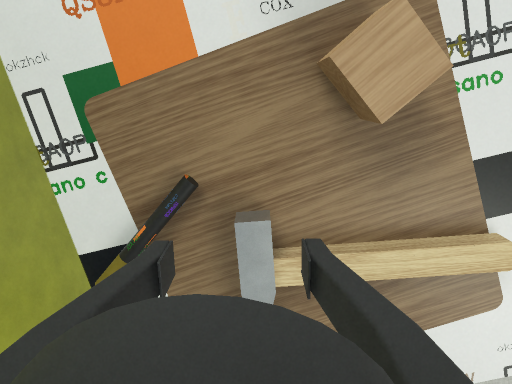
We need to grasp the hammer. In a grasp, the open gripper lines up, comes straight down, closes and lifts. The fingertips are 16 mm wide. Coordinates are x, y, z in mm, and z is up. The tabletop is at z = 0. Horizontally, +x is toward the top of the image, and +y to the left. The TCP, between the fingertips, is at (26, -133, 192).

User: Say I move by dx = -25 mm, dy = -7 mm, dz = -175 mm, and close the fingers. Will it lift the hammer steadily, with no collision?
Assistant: No

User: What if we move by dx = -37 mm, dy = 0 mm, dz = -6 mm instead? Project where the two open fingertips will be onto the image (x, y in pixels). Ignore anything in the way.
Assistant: (181, 324) and (297, 323)

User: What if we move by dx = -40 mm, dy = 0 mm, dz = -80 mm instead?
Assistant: (203, 263) and (286, 262)

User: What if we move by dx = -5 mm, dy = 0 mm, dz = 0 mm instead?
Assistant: (174, 267) and (301, 266)

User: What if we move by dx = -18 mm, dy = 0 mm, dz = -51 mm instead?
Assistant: (194, 250) and (290, 249)
